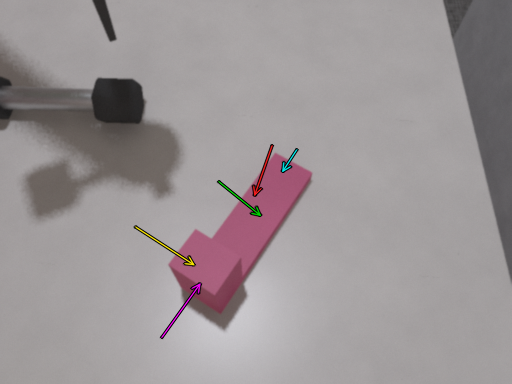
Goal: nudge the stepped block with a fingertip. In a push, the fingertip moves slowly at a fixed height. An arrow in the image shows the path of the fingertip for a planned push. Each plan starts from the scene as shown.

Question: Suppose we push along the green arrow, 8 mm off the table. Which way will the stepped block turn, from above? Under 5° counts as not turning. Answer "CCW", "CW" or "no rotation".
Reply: CW

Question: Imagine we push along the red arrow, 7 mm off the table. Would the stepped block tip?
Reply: No
